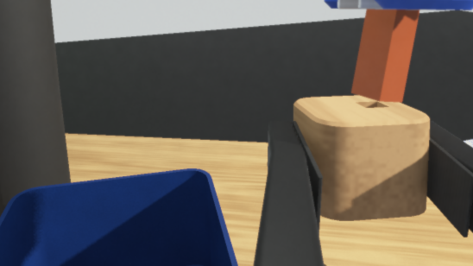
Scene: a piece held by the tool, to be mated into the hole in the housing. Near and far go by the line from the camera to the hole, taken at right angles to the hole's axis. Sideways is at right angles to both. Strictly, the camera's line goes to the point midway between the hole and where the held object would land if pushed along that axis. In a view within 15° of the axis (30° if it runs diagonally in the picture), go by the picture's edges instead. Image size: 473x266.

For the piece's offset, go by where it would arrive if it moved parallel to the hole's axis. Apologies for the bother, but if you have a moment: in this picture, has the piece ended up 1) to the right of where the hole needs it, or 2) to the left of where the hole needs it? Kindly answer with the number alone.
1
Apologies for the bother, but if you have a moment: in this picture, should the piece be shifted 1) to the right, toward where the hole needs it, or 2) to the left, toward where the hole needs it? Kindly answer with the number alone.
2
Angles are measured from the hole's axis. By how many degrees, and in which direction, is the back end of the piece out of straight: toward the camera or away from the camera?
5°, away from the camera
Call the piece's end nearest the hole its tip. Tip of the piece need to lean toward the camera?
No
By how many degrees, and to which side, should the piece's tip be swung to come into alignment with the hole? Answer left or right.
8 degrees, right
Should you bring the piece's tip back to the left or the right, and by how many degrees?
The right, 8°
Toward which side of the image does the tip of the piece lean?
Left
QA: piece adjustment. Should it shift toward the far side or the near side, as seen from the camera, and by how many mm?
Far side, 46 mm
